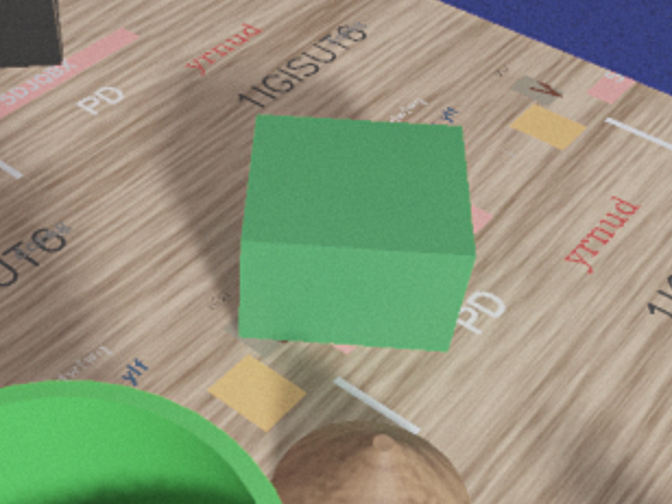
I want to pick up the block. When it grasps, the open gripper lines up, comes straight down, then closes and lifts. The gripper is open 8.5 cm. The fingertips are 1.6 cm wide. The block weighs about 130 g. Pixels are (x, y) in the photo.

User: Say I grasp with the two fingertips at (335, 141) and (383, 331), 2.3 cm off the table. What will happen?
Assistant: It's held firmly, and lifts cleanly.
